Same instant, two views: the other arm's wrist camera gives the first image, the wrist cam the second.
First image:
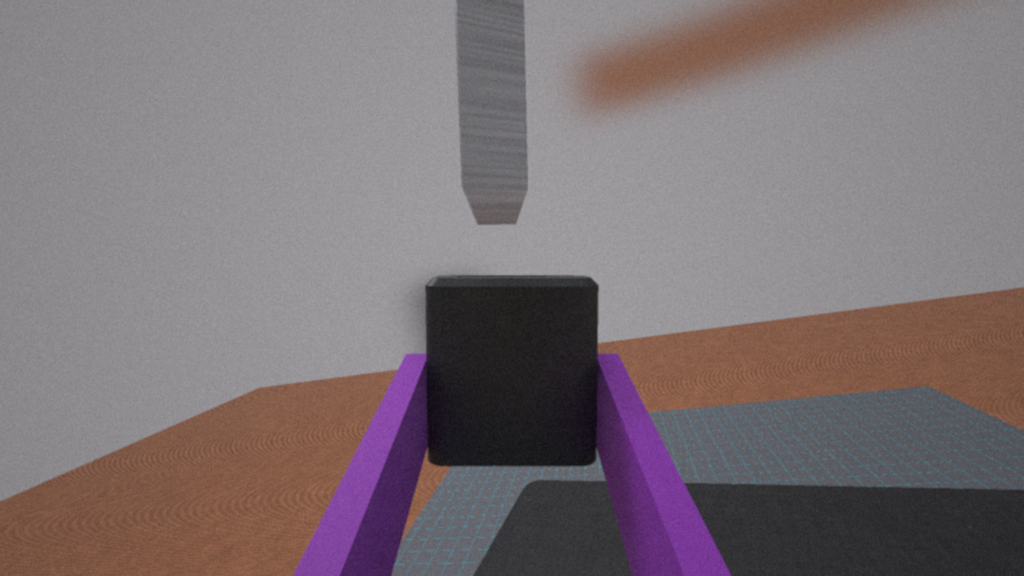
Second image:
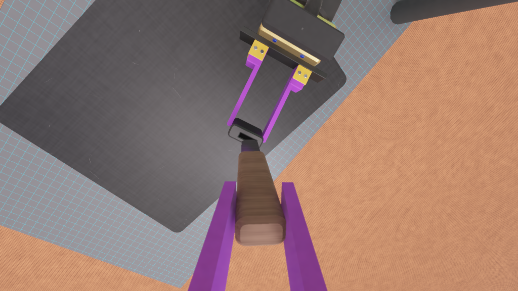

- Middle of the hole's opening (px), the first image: (502, 276)
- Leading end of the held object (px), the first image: (497, 224)
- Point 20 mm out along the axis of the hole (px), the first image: (501, 186)
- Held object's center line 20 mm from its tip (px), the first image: (494, 130)
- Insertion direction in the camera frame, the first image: [0.00, 1.00, 0.07]
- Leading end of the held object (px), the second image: (249, 140)
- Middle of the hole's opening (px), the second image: (247, 138)
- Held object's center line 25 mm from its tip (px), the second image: (250, 146)
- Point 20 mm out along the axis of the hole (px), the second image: (247, 143)
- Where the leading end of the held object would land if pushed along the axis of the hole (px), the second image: (249, 137)
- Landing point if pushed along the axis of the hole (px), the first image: (497, 276)
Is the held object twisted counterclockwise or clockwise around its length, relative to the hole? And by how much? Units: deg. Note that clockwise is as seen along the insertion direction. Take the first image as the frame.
Counterclockwise, 27 degrees
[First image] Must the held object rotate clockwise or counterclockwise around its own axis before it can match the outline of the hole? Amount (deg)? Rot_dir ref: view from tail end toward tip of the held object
Clockwise, 27 degrees
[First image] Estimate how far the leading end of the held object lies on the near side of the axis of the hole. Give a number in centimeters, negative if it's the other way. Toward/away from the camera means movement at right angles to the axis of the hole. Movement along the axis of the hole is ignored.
+0.2
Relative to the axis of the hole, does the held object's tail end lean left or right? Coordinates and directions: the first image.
Left
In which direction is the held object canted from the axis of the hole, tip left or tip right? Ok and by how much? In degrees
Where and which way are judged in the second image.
Left, 2 degrees
